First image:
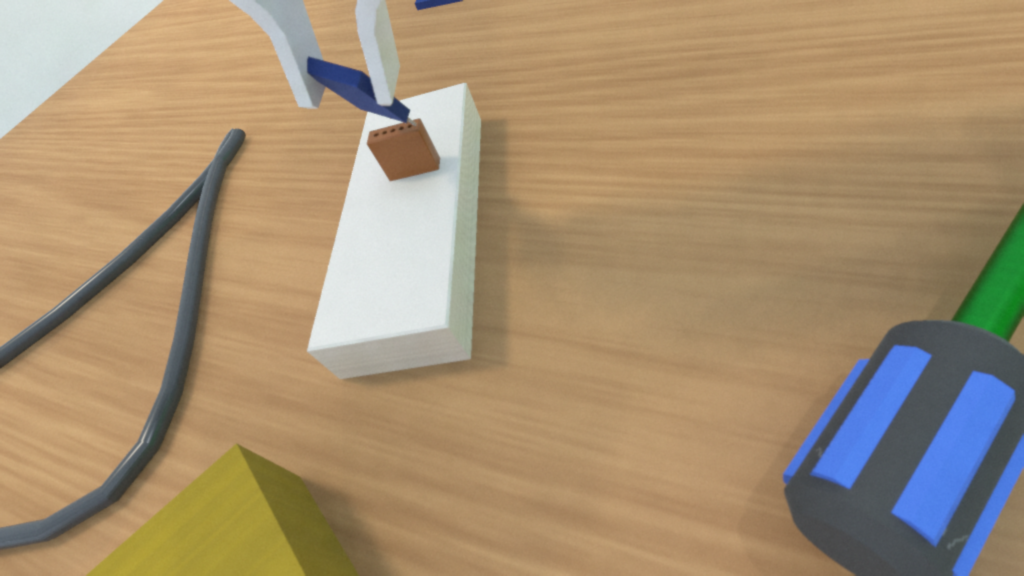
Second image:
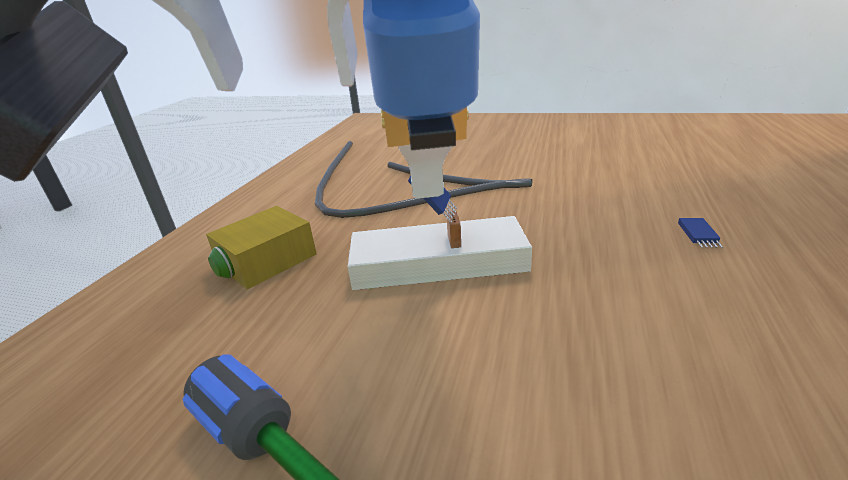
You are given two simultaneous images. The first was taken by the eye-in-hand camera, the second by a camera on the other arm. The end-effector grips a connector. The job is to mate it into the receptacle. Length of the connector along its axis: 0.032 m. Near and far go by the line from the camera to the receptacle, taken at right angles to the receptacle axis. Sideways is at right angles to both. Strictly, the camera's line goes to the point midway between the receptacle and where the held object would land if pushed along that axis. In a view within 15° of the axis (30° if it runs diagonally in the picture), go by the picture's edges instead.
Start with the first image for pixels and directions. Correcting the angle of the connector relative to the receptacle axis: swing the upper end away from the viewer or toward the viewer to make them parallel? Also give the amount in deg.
Away, 32°
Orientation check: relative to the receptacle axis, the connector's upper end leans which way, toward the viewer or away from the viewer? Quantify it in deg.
Toward, 32°
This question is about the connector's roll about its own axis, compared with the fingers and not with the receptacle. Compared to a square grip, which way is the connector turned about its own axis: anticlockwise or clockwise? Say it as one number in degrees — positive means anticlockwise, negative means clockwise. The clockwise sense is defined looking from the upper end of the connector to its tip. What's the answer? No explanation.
-21
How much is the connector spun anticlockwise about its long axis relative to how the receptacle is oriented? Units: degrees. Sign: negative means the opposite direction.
-29
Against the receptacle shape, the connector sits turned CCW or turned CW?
CW
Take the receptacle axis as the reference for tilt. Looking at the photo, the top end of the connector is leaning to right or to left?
left
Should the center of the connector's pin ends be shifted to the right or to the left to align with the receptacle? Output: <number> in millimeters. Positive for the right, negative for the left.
-2.8
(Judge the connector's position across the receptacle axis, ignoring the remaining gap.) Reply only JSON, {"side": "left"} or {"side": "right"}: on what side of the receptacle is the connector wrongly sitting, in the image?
{"side": "right"}
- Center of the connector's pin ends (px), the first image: [398, 119]
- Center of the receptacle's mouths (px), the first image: [392, 130]
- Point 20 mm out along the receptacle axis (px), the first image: [356, 65]
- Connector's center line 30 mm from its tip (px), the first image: [337, 75]
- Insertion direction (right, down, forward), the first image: [0.28, 0.57, 0.77]
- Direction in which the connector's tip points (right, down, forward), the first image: [0.24, 0.01, 0.97]
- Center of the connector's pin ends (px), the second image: [453, 215]
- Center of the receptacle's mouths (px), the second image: [453, 217]
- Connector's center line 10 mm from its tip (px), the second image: [442, 202]
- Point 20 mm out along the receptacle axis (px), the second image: [451, 182]
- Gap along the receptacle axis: 2.7 mm
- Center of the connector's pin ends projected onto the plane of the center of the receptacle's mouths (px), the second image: [454, 219]
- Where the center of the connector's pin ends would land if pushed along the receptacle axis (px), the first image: [403, 127]
